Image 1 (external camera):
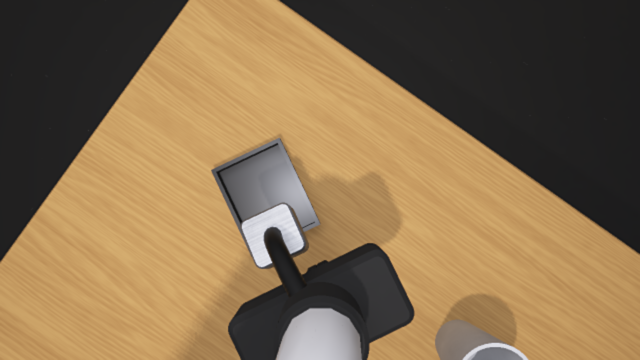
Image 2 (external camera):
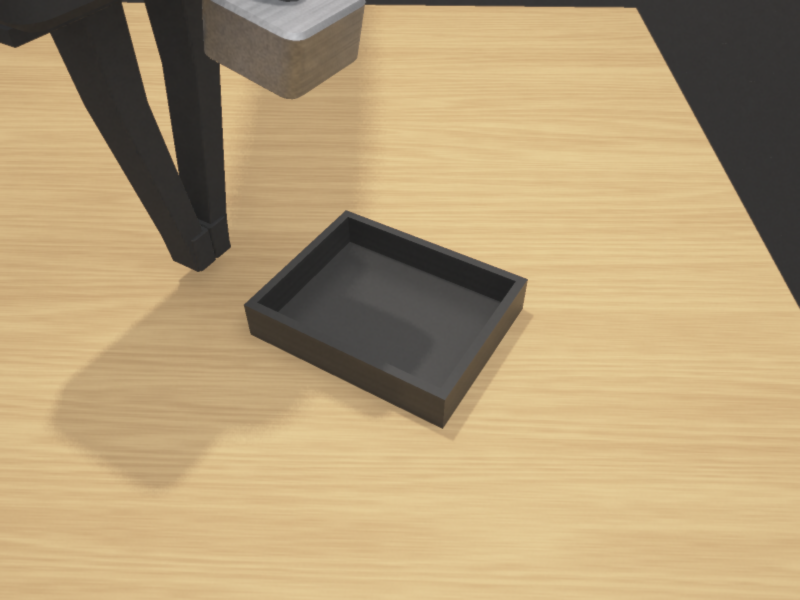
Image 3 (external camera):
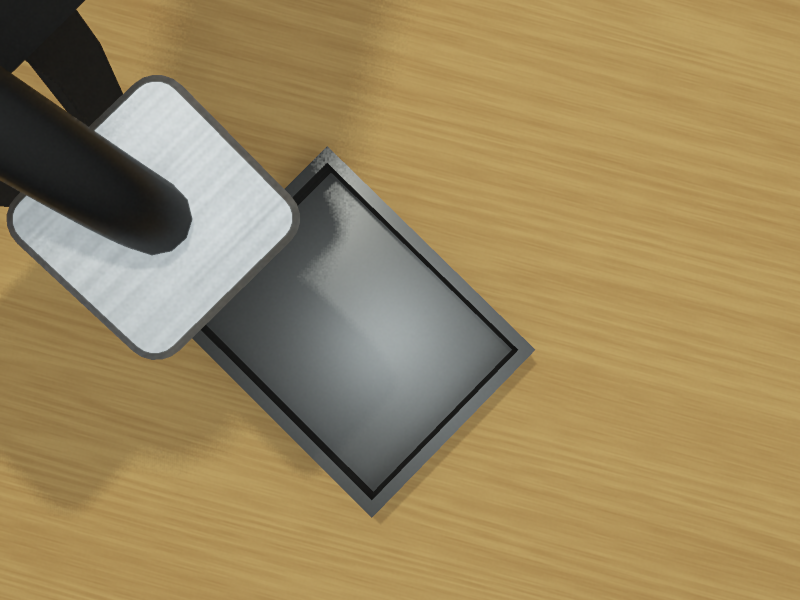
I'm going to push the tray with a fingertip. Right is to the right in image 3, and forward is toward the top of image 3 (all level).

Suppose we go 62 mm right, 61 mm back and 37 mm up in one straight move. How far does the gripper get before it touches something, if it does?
All the way
